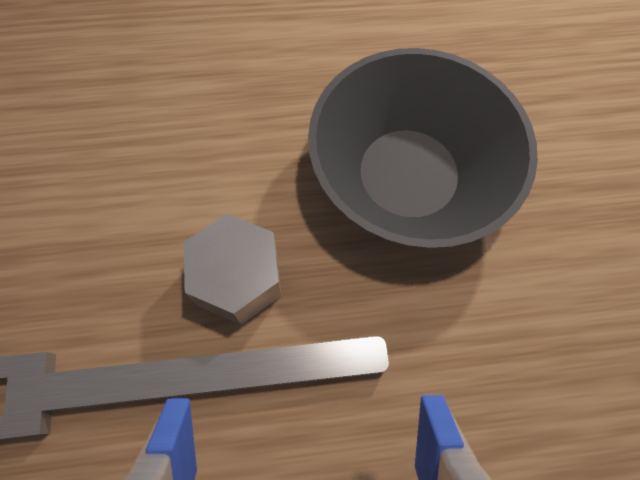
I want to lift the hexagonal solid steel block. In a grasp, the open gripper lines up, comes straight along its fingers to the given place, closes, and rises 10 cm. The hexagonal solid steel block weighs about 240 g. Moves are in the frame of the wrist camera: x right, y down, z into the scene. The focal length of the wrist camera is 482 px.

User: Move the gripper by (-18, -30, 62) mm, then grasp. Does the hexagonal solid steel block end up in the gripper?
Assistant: No.

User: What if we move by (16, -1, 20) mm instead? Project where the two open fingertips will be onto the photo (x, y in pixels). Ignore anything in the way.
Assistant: (261, 406) and (455, 403)
